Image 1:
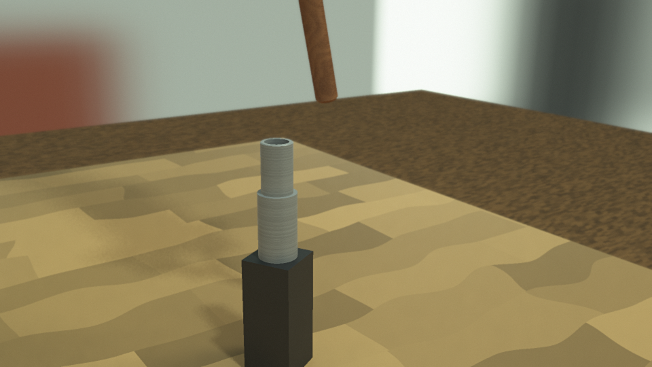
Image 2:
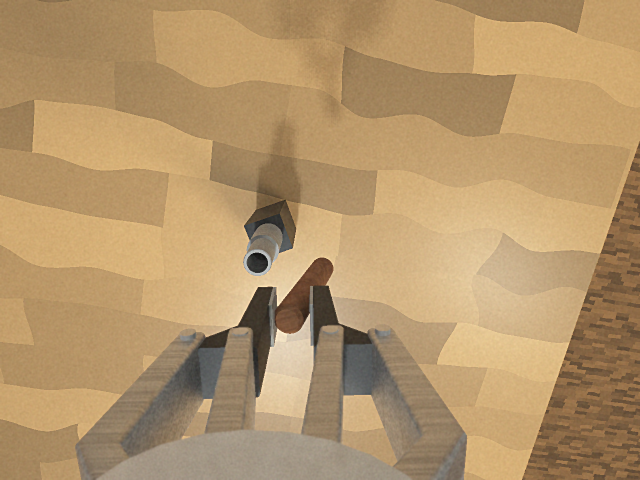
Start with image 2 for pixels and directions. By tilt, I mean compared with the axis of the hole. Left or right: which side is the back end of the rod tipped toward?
Left

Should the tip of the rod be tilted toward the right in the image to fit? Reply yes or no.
no

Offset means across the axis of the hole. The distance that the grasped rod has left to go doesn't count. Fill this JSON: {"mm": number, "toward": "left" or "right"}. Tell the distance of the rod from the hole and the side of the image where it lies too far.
{"mm": 35, "toward": "right"}

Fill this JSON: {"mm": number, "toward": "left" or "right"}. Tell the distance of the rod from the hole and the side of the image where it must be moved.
{"mm": 35, "toward": "left"}

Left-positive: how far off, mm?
-35 mm

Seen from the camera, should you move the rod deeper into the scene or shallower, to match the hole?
Deeper

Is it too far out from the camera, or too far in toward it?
Too far in toward the camera, 9 mm.
